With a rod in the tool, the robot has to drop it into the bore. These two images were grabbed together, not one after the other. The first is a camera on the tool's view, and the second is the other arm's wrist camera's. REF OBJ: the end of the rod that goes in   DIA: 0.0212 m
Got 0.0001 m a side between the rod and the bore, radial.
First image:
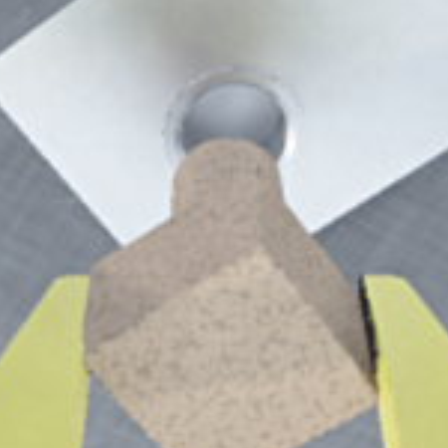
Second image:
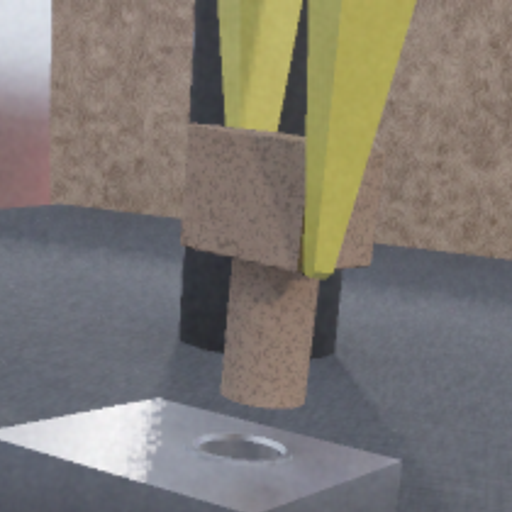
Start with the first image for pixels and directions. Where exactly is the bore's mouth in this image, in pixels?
(235, 138)
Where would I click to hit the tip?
(227, 189)
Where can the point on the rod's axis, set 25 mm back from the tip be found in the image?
(229, 256)
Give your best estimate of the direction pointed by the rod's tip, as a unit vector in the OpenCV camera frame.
[0.00, -0.54, 0.84]
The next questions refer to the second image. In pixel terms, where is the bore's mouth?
(239, 445)
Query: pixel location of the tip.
(262, 396)
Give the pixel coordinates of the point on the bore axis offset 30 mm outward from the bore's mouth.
(248, 327)
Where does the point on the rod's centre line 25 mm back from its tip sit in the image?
(273, 296)
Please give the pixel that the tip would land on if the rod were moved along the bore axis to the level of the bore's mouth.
(258, 448)
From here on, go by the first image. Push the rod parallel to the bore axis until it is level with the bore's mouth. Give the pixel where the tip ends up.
(223, 158)
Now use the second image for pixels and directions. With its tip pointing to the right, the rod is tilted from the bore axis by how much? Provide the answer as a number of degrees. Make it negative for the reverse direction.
-2
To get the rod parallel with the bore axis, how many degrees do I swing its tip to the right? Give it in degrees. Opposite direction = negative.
2
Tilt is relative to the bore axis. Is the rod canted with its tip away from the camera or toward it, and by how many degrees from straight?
Tip away from the camera, 2°
